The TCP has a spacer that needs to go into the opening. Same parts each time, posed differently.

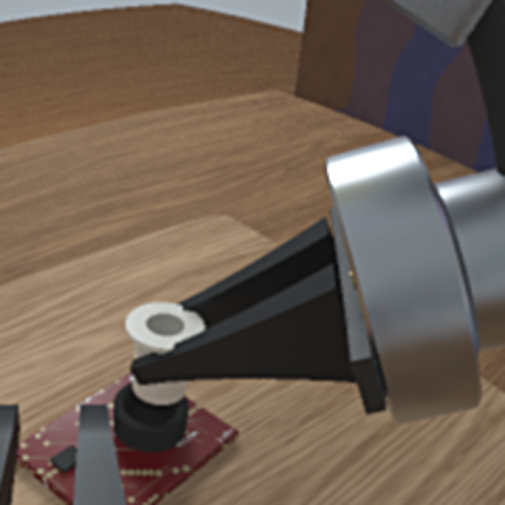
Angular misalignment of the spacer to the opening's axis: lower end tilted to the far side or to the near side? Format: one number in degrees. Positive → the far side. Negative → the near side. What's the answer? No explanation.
0.0
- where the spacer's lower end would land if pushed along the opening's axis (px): (157, 406)

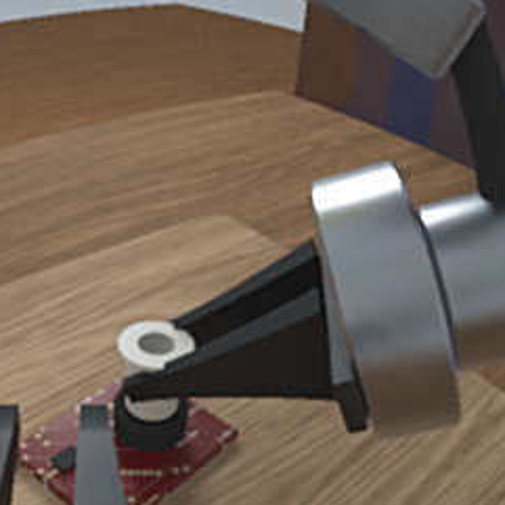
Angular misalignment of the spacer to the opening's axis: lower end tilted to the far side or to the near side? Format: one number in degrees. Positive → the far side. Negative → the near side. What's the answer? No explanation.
0.0
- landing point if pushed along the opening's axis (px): (151, 403)

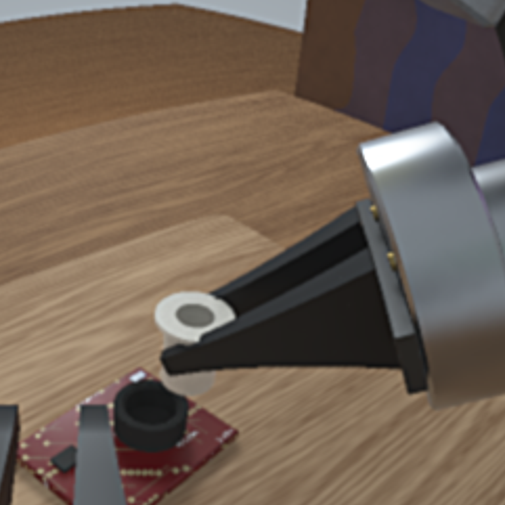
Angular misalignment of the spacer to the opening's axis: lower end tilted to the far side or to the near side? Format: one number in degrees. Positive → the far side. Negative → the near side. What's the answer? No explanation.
2.9
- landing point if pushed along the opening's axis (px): (183, 408)

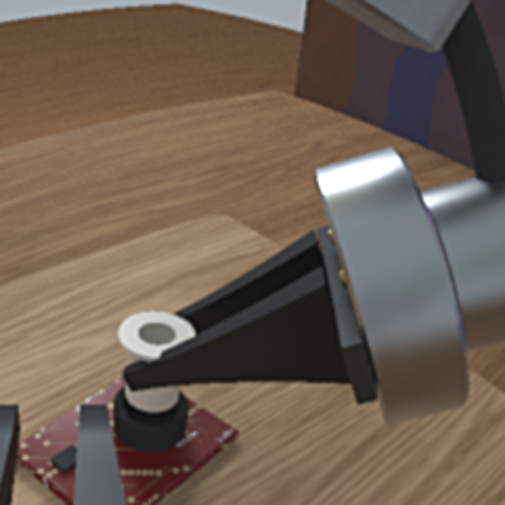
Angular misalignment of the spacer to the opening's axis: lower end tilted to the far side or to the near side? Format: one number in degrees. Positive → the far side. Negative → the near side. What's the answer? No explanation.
0.0
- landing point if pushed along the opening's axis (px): (151, 403)

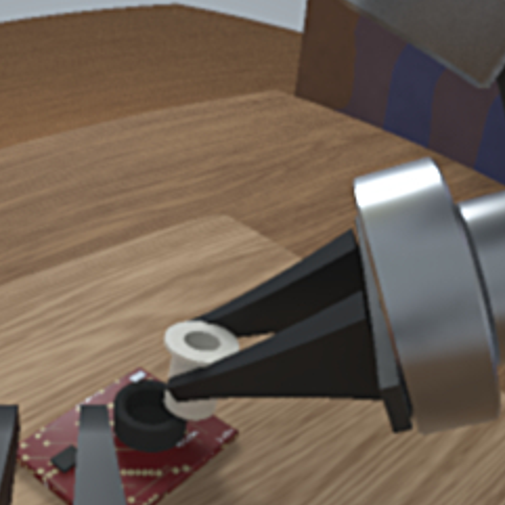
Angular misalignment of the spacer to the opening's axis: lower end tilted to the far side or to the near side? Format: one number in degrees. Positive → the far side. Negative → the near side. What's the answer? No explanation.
-5.3
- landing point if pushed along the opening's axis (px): (190, 405)
